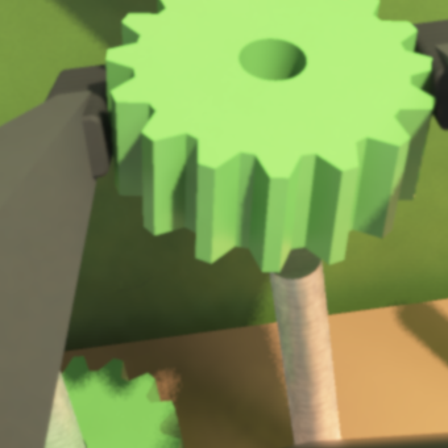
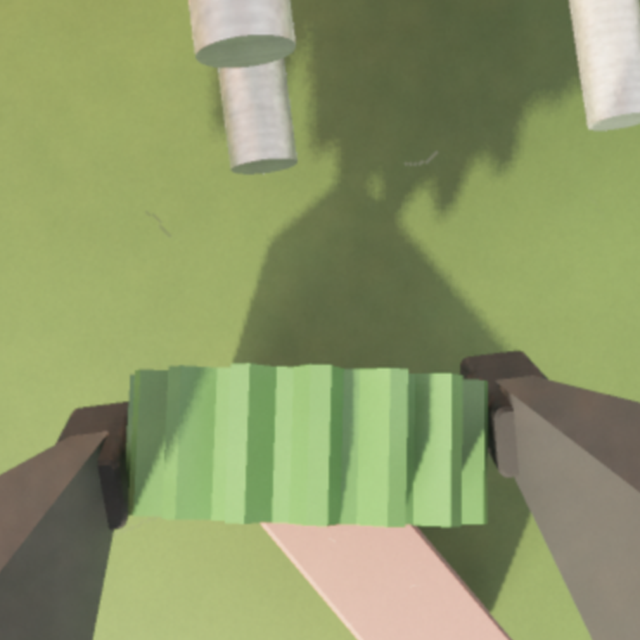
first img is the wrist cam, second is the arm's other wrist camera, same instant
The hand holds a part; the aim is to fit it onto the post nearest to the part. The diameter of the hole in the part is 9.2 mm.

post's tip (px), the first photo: [294, 258]
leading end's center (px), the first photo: [265, 149]
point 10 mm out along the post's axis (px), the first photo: [289, 214]
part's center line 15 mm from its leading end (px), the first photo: [272, 67]
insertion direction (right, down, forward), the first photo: [0.10, 0.85, 0.52]
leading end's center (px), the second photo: [309, 381]
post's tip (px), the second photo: [264, 166]
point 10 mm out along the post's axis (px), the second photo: [274, 242]
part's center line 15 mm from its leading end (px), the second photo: [306, 504]
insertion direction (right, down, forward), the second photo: [-0.13, -0.99, 0.06]
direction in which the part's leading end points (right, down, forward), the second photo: [0.03, -0.99, 0.13]
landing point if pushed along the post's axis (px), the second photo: [280, 154]
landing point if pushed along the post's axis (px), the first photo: [284, 286]

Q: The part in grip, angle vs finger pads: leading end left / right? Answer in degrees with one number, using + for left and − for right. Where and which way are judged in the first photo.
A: +9

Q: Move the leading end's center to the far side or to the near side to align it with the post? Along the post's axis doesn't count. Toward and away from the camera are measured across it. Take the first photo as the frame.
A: far side

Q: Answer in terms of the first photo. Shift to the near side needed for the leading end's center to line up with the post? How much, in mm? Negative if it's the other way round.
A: -5.5

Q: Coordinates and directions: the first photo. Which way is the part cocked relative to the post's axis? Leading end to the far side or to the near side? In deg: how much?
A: far side, 4 degrees

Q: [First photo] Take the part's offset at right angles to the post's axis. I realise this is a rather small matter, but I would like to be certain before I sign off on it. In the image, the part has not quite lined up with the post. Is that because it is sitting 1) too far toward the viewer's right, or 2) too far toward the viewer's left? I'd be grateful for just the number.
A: 2

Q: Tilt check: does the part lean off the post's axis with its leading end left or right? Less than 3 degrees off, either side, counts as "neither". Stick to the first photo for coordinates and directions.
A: left

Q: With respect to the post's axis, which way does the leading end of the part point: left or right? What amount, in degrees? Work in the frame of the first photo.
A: left, 9 degrees

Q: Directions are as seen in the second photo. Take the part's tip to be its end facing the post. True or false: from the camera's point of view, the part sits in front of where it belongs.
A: True
